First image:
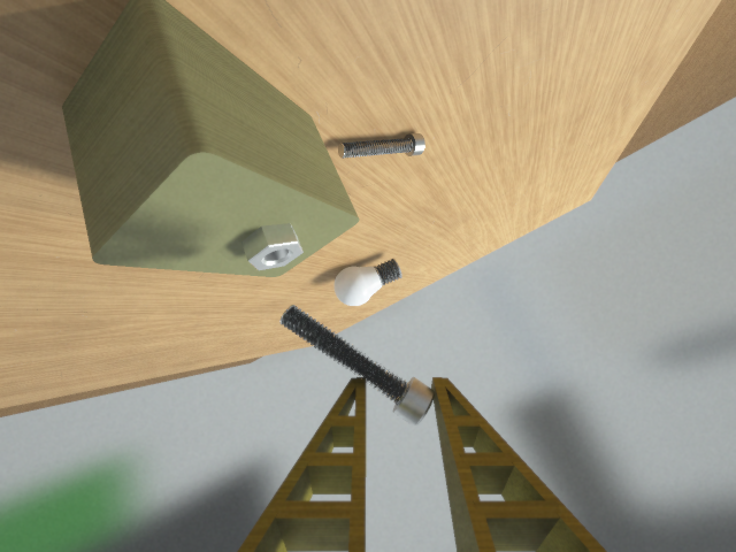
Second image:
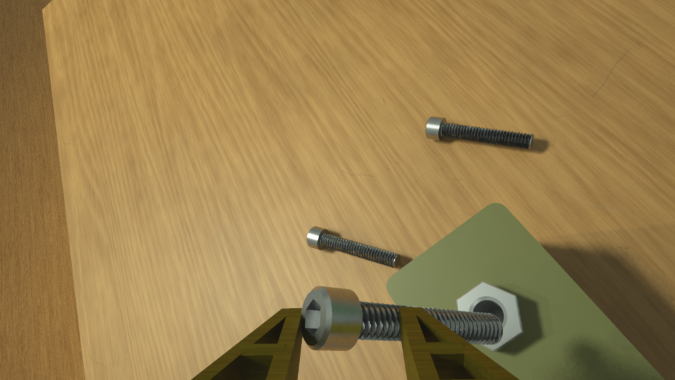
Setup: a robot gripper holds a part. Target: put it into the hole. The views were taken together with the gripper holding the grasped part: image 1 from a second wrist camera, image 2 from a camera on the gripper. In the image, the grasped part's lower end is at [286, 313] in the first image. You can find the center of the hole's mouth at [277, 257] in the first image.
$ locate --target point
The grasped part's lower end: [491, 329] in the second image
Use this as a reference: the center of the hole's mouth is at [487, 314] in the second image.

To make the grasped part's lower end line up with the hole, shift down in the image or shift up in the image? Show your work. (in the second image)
Tip at [491, 329], hole at [487, 314]
Gap along the axis ≈ 22.7 mm
Pushed straight in, it lands at [499, 333]
Its miss has a component of 19.4 px down in the image
Scale that way ≈ 3.4 px/mm
Offset = 19.4 / 3.4 = 5.7 mm
Final answer: up
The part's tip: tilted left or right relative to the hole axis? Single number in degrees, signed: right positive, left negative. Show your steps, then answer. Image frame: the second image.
Tip at [491, 329]
50 mm back along its center line: [326, 318]
If it were straight, that would be at [455, 309]
The difference has a component of 142.1 px left
At about 5.2 px/mm, that's 142.1 / 5.2 = 27.3 mm
Its rear end leans asin(27.3 / 50) = 33° that way, so its tip points right
Final answer: 33
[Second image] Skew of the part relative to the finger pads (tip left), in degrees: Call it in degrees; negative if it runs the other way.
-56
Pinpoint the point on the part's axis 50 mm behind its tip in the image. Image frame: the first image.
[416, 402]
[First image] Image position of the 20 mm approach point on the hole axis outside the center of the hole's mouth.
[295, 306]
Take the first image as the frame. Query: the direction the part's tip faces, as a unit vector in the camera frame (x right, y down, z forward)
[-0.83, -0.53, 0.15]
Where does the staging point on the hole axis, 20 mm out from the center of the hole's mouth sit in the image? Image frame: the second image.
[478, 308]
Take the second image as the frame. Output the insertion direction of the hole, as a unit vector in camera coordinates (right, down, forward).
[0.43, 0.34, 0.84]
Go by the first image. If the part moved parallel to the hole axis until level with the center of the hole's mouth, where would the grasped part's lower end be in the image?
[265, 254]
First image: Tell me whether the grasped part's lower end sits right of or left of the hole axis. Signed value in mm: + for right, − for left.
-3.6
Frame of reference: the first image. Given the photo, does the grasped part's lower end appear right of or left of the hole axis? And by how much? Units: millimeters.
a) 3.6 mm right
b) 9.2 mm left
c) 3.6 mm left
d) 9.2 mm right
c
